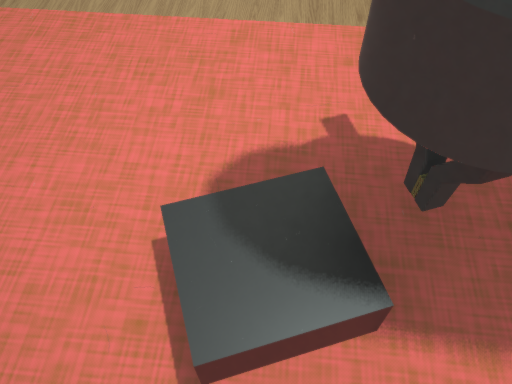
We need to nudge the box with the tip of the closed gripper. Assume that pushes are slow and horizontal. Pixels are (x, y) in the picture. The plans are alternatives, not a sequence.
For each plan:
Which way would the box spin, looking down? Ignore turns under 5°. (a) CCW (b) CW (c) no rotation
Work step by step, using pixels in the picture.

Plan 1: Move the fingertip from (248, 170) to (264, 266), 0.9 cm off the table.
Center of mass: (267, 267)
Looking along the push, its line passes 0.1 cm right of the center of mass.
That leaves almost no lever to turn it.
Answer: c

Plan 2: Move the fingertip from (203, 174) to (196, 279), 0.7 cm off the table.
Center of mass: (267, 267)
Looking along the push, its line passes 2.9 cm right of the center of mass.
Pushing on the right turns it counterclockwise.
Answer: a
